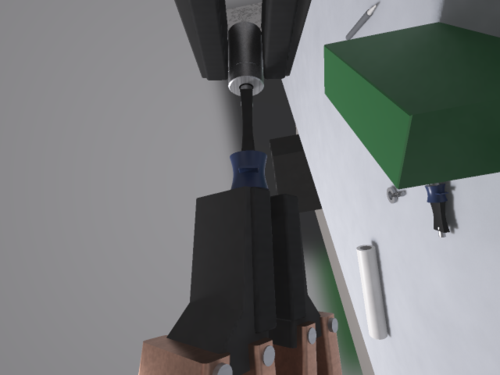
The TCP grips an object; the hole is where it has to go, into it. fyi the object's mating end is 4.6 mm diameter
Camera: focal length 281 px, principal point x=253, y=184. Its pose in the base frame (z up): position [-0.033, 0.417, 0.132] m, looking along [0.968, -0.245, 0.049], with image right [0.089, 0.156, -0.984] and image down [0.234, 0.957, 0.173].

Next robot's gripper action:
It's lined up and straight, so slide it straight in.
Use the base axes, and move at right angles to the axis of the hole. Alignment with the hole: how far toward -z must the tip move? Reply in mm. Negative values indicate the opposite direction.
0
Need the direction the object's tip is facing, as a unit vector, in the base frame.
[0.00, -0.99, -0.12]
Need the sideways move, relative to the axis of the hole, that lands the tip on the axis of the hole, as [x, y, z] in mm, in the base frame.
[0.0, 0.0, 0.0]
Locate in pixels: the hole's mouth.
x=246, y=87
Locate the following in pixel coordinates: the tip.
x=246, y=87
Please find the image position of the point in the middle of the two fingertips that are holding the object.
x=248, y=197
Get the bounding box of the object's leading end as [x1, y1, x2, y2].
[240, 84, 252, 91]
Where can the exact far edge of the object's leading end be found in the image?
x=246, y=91
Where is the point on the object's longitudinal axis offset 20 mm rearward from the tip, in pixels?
x=247, y=136
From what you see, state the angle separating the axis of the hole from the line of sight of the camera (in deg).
57
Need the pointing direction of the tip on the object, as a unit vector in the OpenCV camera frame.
[-0.03, -0.97, 0.24]
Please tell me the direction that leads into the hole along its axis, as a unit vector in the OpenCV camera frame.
[-0.03, -0.97, 0.24]
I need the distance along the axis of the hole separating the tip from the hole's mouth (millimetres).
0
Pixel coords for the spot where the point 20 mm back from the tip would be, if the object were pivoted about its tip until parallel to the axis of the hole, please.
x=247, y=136
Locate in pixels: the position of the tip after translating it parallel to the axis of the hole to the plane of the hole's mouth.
x=246, y=87
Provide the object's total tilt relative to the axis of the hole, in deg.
0
